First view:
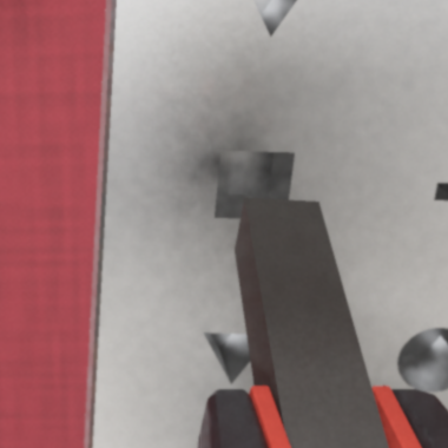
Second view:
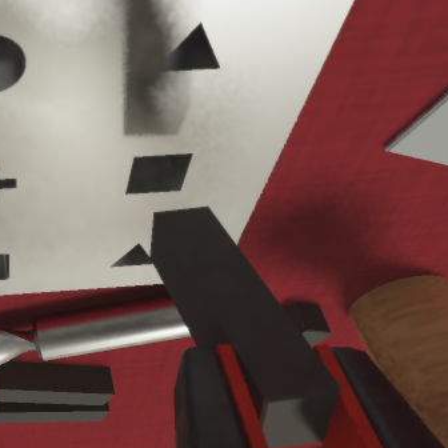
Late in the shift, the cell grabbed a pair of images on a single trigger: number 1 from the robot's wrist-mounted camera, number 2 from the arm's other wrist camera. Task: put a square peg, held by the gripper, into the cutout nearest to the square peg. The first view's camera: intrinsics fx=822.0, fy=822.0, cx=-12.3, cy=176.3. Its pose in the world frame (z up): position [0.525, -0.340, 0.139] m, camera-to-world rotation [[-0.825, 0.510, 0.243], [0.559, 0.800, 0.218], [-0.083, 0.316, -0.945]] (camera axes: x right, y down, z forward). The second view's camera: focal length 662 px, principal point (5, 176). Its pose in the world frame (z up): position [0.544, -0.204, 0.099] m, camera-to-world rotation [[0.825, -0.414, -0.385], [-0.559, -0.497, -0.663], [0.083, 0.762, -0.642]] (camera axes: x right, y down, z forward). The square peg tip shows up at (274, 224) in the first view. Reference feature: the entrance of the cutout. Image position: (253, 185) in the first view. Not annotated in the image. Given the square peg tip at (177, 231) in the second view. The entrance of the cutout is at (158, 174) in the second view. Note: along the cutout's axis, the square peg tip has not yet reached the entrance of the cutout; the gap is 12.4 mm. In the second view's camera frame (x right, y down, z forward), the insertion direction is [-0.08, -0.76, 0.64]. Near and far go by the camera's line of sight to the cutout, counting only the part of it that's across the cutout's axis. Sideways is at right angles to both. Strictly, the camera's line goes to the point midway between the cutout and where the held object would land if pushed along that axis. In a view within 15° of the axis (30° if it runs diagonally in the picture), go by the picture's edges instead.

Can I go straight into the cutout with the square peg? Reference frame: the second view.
Not yet. Swing the square peg's rear end 10° left and 17° to the far side, pivoting on its leading end. Shift the square peg 1 mm to the far side. Then guide it straight in.
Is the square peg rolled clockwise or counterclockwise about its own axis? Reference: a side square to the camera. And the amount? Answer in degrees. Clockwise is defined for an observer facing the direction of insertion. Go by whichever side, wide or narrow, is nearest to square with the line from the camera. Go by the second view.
30° clockwise
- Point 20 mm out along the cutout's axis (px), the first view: (292, 242)
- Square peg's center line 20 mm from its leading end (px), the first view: (300, 348)
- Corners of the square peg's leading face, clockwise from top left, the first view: (244, 195), (318, 199), (304, 252), (234, 248)
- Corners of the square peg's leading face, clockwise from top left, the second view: (152, 211), (207, 204), (201, 249), (148, 256)
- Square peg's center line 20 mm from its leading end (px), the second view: (231, 318)
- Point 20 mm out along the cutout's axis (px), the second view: (188, 275)
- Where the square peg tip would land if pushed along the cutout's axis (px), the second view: (159, 171)
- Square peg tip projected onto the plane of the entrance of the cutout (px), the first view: (252, 191)
